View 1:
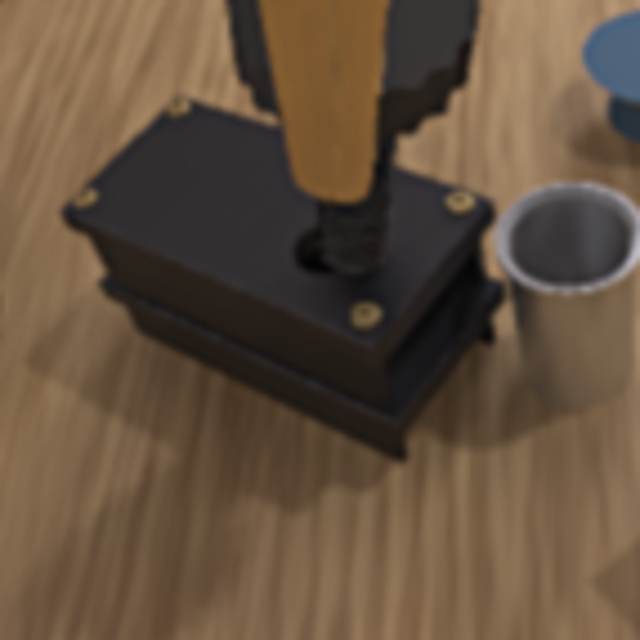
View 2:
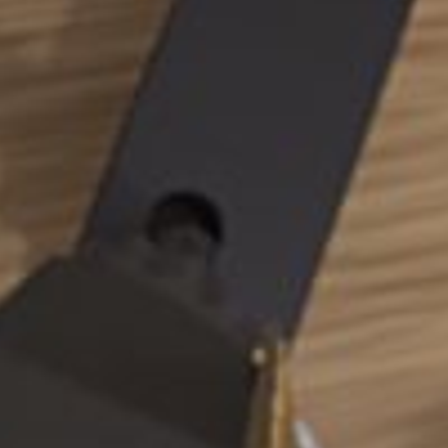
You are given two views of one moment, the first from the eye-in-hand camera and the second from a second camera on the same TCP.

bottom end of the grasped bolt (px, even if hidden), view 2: [183, 264]
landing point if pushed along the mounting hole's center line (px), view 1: [358, 252]

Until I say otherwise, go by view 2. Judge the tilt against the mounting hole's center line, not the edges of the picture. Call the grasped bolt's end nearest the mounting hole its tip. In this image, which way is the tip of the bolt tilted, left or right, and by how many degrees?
Right, 14.6 degrees

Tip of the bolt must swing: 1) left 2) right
1

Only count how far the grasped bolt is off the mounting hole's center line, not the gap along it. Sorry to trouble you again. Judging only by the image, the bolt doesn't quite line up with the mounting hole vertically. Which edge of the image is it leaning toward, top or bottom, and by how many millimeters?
Bottom, 7.2 mm

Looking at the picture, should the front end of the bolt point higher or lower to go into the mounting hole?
lower

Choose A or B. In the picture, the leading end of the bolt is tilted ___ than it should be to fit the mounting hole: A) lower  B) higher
B
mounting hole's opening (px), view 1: [328, 247]
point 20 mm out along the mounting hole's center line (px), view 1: [308, 182]
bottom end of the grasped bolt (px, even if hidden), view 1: [355, 242]
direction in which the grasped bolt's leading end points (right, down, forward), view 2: [0.00, -0.25, 0.97]
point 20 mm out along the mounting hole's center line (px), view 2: [201, 221]
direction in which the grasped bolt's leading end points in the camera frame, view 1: [-0.03, 0.26, 0.96]
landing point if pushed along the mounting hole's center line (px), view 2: [181, 265]
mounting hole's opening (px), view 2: [185, 229]
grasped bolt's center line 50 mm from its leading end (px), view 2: [147, 333]
